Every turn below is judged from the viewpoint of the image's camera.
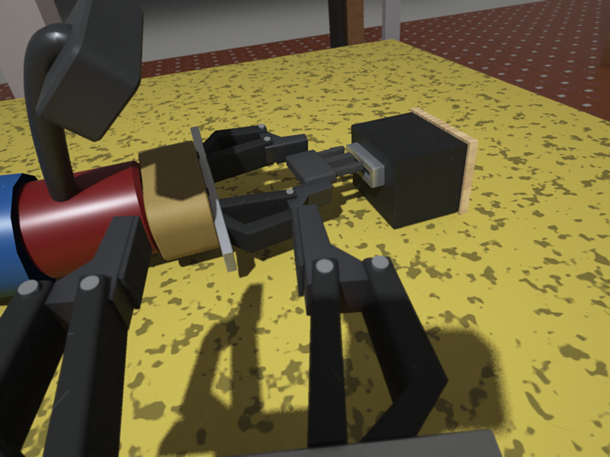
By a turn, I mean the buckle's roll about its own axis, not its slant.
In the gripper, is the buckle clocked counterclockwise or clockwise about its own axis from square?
Counterclockwise
